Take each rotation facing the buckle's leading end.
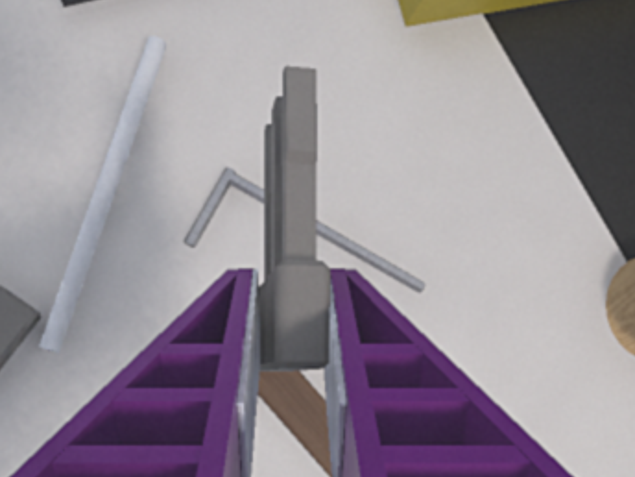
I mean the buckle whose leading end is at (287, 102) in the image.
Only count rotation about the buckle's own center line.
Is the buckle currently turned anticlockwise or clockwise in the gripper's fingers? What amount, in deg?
Anticlockwise, 9.9°
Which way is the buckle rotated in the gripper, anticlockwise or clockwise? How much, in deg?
Anticlockwise, 9.9°
